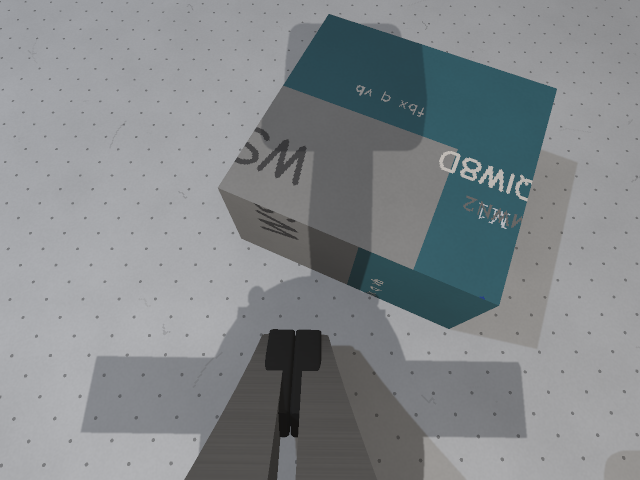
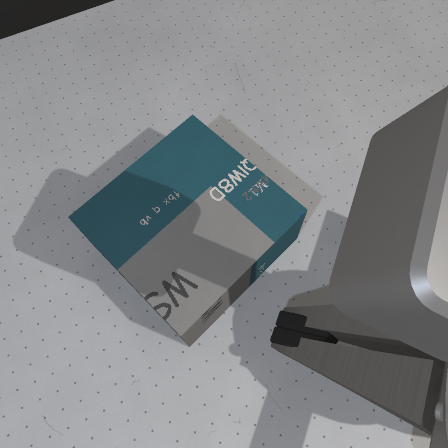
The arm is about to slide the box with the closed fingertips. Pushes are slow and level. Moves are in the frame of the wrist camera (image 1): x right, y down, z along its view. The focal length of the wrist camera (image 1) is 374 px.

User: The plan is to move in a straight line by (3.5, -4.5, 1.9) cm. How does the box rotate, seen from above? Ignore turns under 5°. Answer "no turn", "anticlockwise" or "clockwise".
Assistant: anticlockwise
